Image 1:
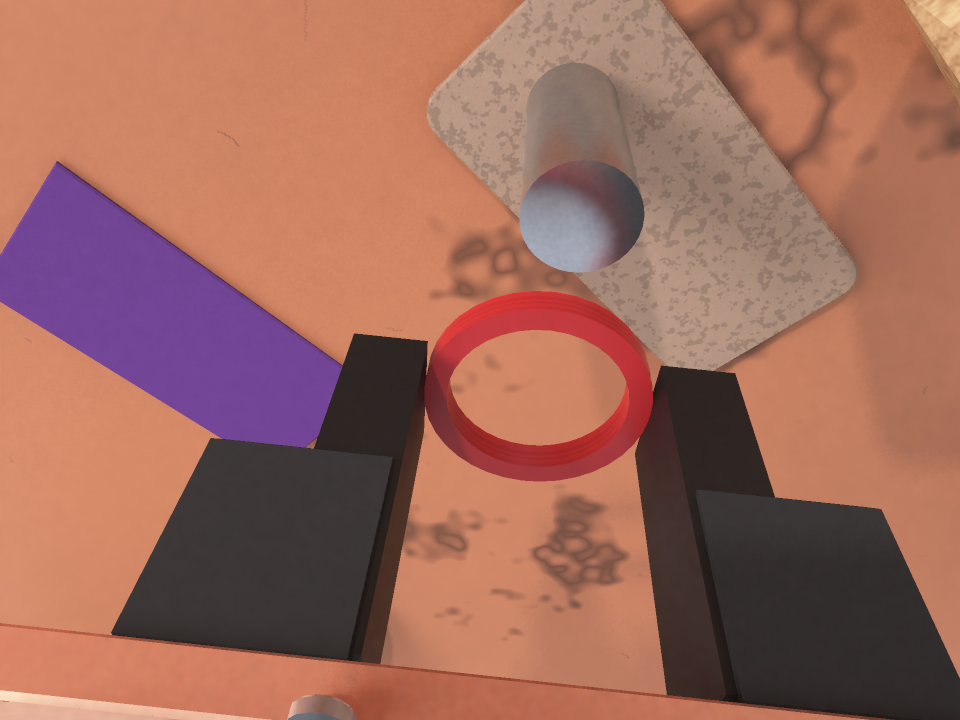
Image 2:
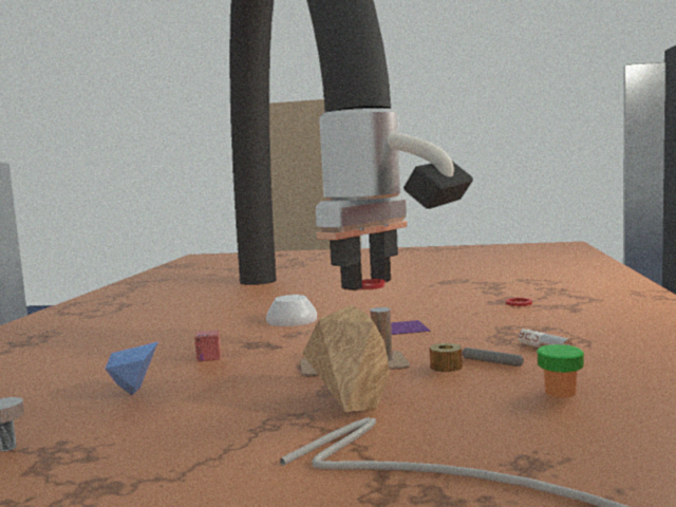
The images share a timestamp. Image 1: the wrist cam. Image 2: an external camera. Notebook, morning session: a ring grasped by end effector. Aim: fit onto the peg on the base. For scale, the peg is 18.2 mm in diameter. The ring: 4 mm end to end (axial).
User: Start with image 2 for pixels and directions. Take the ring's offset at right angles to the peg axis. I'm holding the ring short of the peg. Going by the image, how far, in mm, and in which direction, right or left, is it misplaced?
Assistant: 10.1 mm, left
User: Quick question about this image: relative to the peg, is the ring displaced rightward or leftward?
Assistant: It's displaced leftward.
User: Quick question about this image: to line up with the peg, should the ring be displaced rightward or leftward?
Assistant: It should be displaced rightward.
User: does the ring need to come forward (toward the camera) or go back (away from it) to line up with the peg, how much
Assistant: forward, 14.0 mm
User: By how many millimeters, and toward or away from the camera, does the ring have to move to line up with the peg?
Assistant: 14.0 mm toward the camera.
